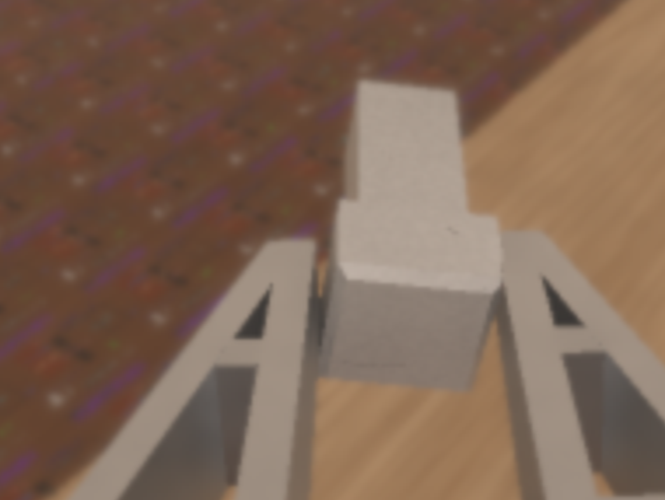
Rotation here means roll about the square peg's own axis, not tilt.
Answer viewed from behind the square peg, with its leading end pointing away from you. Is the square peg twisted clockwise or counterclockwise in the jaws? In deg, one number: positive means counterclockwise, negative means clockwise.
-11

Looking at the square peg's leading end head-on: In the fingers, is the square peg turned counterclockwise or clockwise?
Counterclockwise

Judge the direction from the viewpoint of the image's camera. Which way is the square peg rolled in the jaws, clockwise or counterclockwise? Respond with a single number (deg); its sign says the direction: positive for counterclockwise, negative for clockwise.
-11
